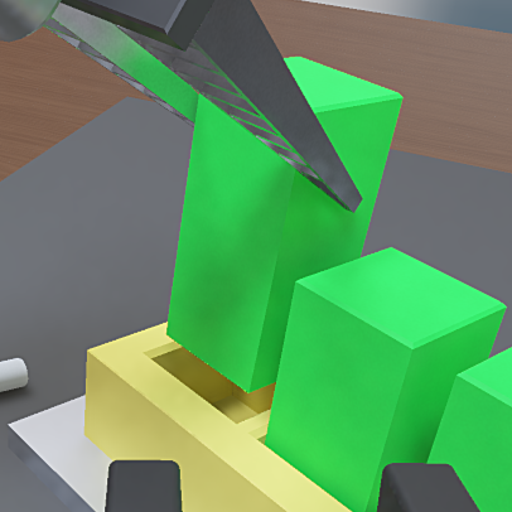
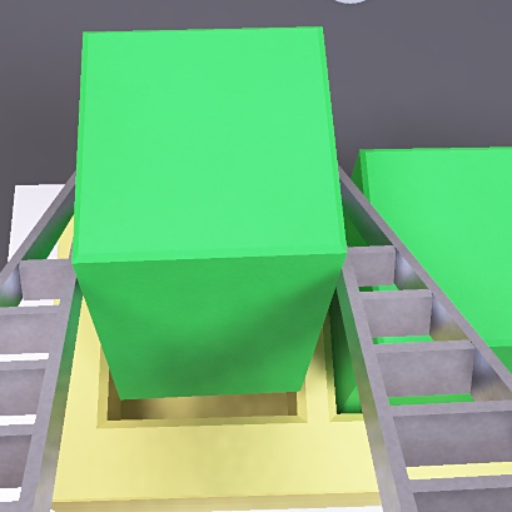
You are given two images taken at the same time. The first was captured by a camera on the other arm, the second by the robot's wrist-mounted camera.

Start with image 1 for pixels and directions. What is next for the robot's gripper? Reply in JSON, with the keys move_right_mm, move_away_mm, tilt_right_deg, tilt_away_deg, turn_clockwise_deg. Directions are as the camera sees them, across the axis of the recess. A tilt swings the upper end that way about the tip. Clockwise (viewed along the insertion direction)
{"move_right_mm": -1.7, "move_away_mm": 0.4, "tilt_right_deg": -2, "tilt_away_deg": -1, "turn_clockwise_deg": 1}

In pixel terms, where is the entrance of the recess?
(240, 365)

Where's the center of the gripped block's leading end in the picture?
(248, 349)

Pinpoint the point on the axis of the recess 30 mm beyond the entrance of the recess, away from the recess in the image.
(253, 285)

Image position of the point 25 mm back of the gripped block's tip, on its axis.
(262, 281)

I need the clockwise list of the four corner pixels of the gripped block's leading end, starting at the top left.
(169, 337), (249, 310), (328, 360), (248, 393)

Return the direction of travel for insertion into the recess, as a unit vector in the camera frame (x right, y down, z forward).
[-0.07, 0.81, 0.59]

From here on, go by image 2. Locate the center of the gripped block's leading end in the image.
(208, 308)

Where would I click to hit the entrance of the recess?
(202, 320)

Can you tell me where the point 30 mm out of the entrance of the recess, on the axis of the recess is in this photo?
(199, 282)

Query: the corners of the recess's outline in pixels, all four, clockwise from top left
(113, 234), (288, 230), (298, 413), (106, 419)

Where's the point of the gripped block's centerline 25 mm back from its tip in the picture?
(208, 271)

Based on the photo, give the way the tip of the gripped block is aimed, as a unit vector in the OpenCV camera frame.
[-0.04, 0.53, 0.85]

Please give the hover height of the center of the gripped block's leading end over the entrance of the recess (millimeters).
7 mm

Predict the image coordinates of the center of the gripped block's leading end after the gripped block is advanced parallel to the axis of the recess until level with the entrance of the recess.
(208, 316)

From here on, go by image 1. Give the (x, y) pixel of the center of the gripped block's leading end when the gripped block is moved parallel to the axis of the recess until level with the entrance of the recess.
(245, 366)

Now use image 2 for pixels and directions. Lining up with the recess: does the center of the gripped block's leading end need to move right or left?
left

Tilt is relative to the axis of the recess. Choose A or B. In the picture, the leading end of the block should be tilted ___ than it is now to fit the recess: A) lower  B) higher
B
